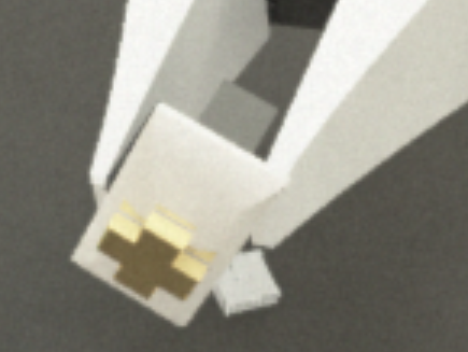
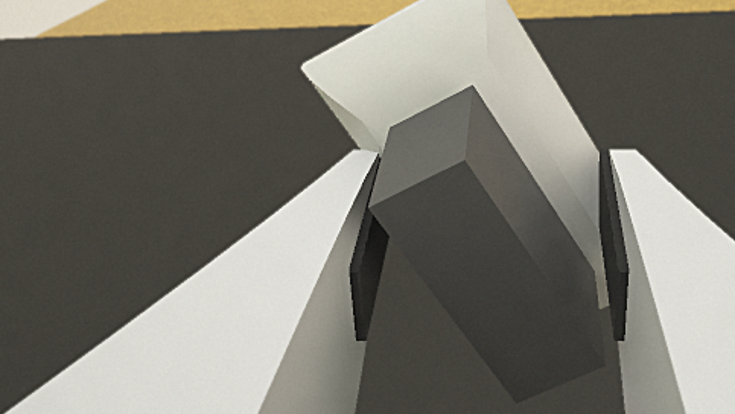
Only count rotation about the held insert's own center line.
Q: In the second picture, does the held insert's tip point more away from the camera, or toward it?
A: Away

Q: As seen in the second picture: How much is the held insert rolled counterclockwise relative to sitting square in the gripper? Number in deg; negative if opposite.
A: 29

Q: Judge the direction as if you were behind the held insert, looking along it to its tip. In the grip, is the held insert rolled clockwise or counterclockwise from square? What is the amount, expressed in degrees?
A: Counterclockwise, 29°
